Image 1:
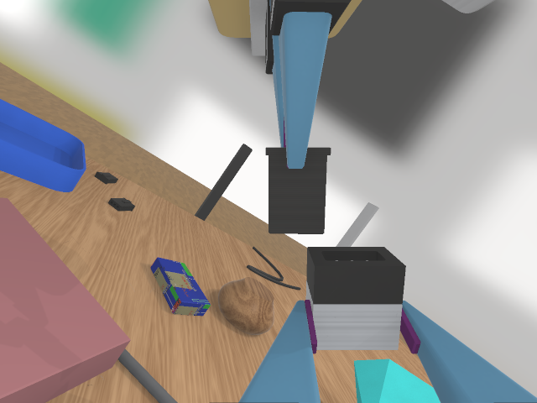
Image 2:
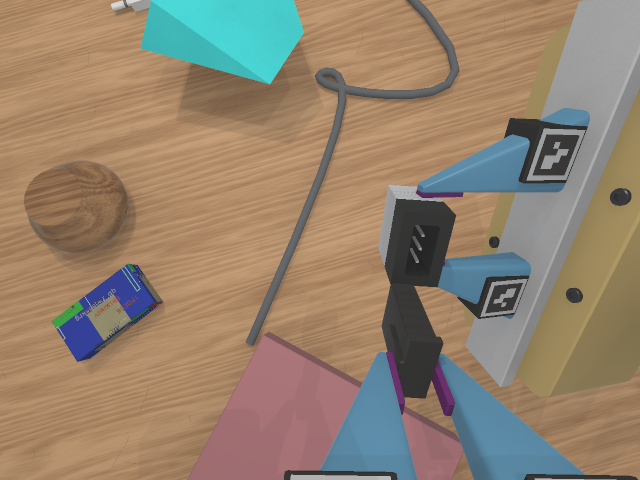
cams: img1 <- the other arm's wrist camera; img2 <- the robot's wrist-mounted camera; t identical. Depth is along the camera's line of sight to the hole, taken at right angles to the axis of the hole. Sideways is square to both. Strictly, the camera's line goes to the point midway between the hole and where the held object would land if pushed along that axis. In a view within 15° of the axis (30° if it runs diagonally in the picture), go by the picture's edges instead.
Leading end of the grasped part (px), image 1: [295, 230]
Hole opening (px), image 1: [352, 255]
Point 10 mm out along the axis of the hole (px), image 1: [354, 220]
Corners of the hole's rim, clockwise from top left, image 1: [320, 250], [377, 250], [387, 260], [325, 260]
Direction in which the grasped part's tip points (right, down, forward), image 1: [0.00, 0.98, 0.19]
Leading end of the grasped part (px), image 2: [397, 306]
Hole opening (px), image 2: [421, 251]
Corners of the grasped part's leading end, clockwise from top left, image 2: [390, 282], [414, 284], [403, 328], [380, 326]
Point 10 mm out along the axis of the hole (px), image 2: [432, 270]
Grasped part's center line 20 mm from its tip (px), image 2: [414, 358]
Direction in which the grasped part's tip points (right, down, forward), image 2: [0.00, -0.44, 0.90]
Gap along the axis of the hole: 5 mm
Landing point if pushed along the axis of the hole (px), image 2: [393, 295]
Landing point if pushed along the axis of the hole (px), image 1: [295, 248]
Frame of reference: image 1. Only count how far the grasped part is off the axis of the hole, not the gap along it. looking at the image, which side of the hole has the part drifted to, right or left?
left
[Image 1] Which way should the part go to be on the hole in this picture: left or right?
right
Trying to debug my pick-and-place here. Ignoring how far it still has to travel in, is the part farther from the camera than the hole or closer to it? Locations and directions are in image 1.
Farther
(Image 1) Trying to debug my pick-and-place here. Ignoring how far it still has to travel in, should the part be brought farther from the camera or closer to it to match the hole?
Closer
